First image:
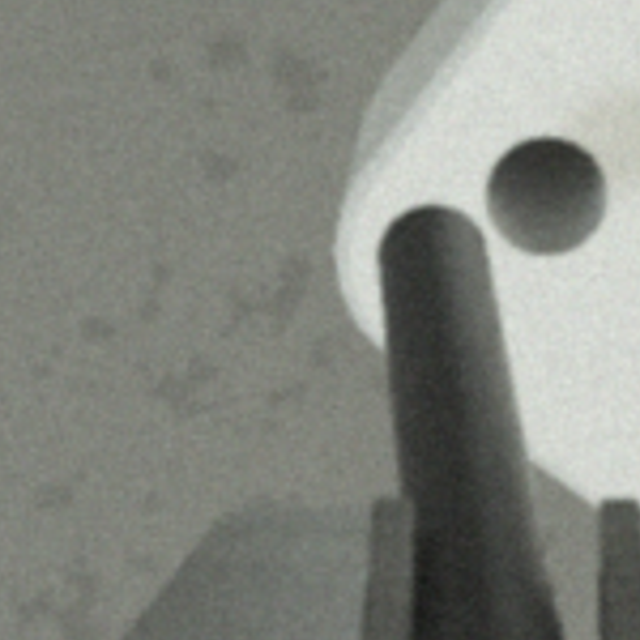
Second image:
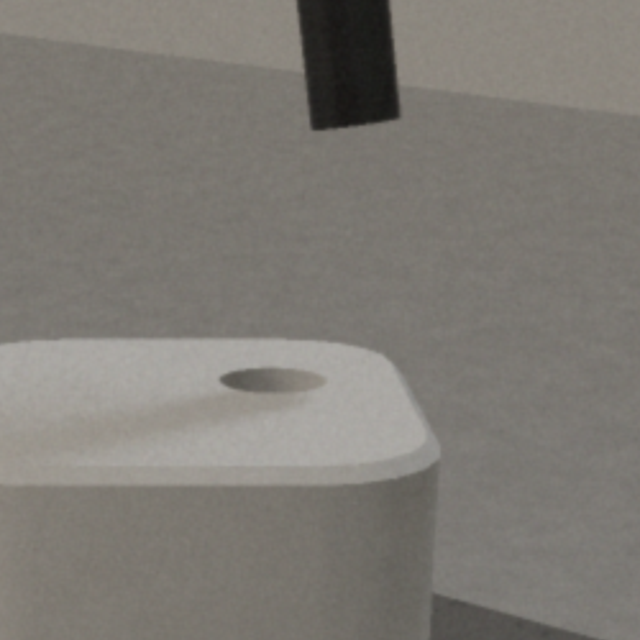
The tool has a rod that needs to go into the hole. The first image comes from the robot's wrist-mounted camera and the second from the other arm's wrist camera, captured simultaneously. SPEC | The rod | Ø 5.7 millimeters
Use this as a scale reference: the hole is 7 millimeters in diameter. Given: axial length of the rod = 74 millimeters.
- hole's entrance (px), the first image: (546, 196)
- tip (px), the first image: (432, 255)
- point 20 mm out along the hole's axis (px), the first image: (552, 285)
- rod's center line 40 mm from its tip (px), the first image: (488, 635)
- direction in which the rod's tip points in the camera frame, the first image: [-0.08, -0.39, 0.92]
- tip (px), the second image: (355, 123)
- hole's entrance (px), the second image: (273, 380)
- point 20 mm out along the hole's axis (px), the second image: (279, 56)
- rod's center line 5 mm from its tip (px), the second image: (347, 41)
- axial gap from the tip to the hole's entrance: 15.7 mm
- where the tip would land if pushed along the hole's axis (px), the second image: (346, 368)
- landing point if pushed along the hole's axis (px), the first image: (438, 188)
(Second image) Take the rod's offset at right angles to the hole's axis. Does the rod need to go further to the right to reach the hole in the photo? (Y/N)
N
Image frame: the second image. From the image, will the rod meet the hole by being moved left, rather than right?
Yes
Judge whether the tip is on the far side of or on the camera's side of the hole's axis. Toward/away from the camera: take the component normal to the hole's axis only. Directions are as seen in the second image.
far side
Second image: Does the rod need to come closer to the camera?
Yes.
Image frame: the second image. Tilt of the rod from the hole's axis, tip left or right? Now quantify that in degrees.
right, 8 degrees
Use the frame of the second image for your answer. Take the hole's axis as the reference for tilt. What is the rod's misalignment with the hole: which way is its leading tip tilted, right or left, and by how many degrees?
Right, 8 degrees
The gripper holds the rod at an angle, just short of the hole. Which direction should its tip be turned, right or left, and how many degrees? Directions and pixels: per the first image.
Right, 4 degrees
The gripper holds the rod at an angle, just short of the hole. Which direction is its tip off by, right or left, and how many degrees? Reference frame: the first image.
Left, 4 degrees
